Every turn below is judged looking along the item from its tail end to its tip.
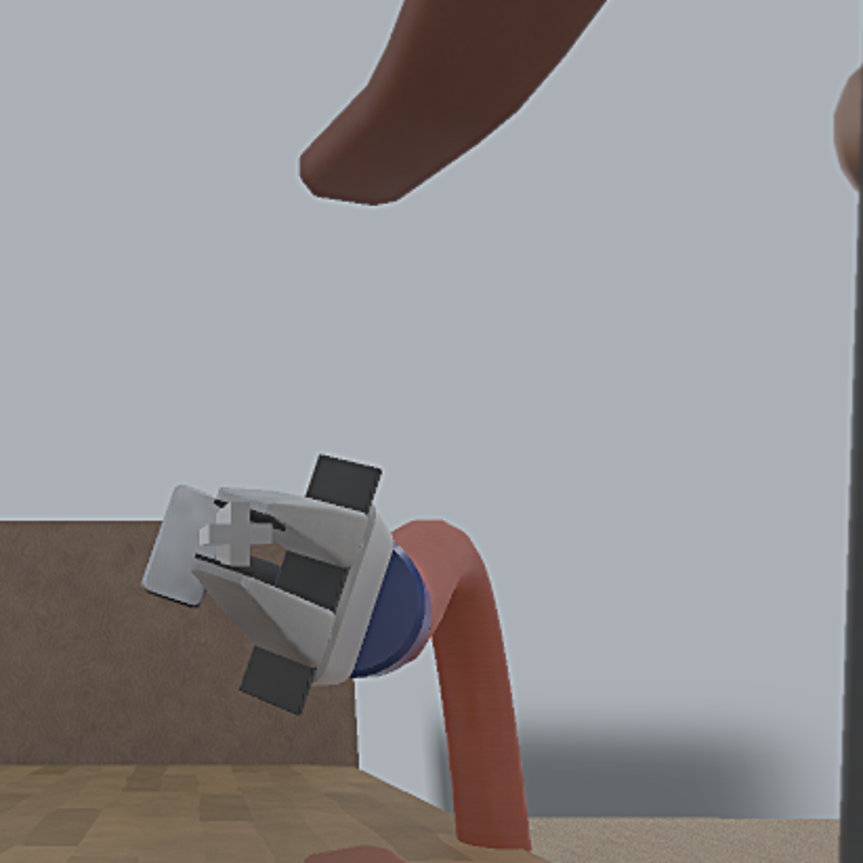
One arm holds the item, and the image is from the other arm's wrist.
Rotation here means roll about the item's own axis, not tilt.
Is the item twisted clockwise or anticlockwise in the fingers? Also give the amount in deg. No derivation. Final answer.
Clockwise, 19°

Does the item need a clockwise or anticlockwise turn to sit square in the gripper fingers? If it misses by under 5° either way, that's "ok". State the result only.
Anticlockwise
